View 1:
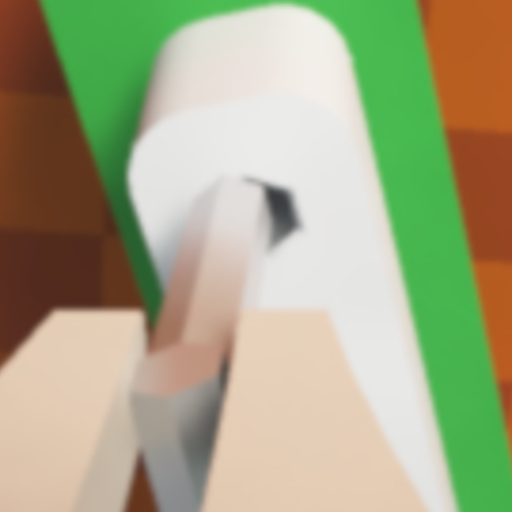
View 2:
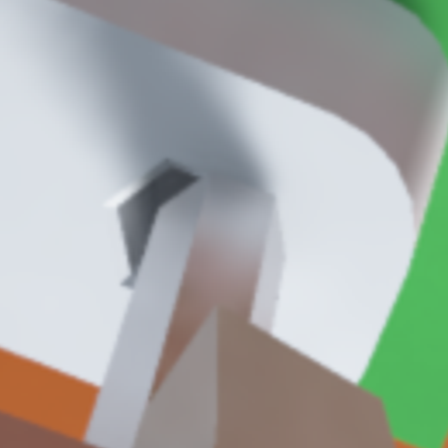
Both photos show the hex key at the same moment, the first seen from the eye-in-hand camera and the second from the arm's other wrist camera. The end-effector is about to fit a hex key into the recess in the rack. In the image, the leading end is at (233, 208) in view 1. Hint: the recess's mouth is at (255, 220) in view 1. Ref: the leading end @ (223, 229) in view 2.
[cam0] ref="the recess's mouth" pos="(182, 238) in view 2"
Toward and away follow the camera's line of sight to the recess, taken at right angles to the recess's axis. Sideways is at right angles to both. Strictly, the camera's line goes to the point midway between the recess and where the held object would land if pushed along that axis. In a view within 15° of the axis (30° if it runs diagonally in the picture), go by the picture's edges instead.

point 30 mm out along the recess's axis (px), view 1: (246, 401)
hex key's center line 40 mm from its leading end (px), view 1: (183, 432)
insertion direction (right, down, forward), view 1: [-0.08, -0.46, 0.88]
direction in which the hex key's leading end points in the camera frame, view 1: [-0.04, -0.39, 0.92]
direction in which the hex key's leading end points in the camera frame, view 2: [-0.04, -0.39, 0.92]
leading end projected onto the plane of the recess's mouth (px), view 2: (225, 226)
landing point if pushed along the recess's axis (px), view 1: (233, 206)
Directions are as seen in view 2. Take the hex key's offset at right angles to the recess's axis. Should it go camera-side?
No.
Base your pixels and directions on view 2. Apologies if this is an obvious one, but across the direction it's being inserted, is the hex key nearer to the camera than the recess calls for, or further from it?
nearer
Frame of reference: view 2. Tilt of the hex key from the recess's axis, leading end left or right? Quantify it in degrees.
left, 5 degrees
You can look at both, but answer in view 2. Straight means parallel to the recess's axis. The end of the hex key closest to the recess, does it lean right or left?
It leans left.
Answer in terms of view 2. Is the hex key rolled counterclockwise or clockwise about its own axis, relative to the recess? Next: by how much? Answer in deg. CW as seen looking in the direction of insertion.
clockwise, 2 degrees
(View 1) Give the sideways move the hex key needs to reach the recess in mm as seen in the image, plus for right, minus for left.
+2.3 mm
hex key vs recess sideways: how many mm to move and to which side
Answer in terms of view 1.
2.3 mm, right
